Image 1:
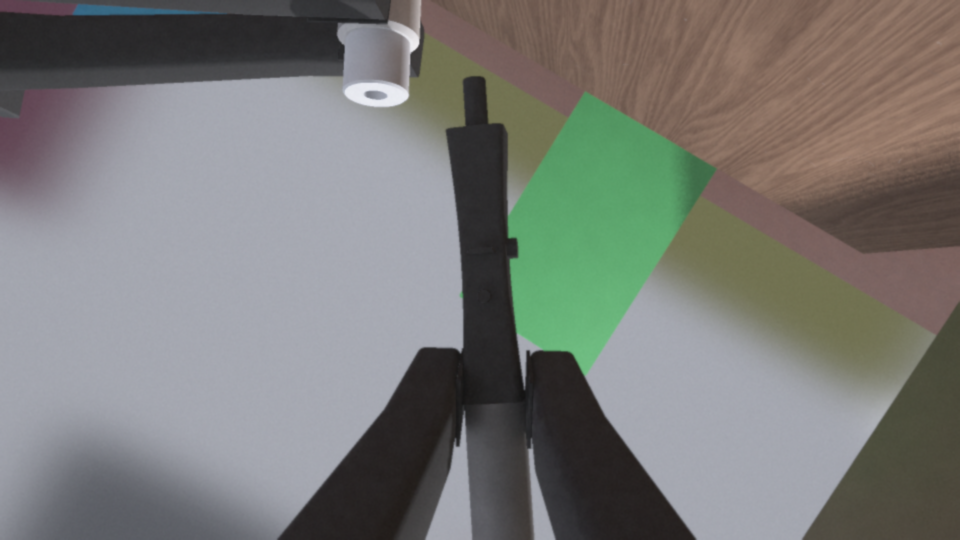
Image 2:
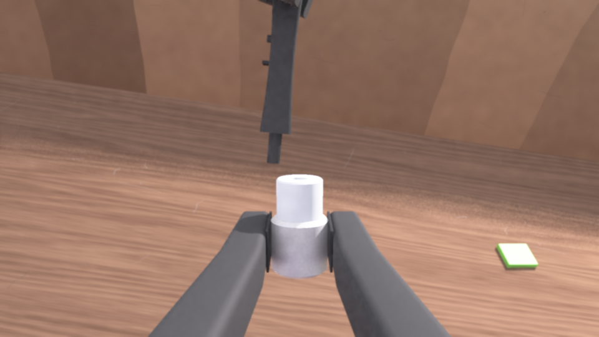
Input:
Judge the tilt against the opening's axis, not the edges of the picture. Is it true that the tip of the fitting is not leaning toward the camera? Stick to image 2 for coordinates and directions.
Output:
No

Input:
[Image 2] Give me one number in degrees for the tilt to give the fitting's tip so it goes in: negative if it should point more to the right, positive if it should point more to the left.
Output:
-5°

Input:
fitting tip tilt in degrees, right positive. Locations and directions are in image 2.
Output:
-5

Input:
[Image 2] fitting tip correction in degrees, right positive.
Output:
5

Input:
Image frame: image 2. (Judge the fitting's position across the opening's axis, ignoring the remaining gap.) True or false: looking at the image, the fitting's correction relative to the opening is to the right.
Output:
True

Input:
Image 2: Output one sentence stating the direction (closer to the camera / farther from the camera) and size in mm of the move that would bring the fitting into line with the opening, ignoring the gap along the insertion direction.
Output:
Move it 19 mm closer to the camera.
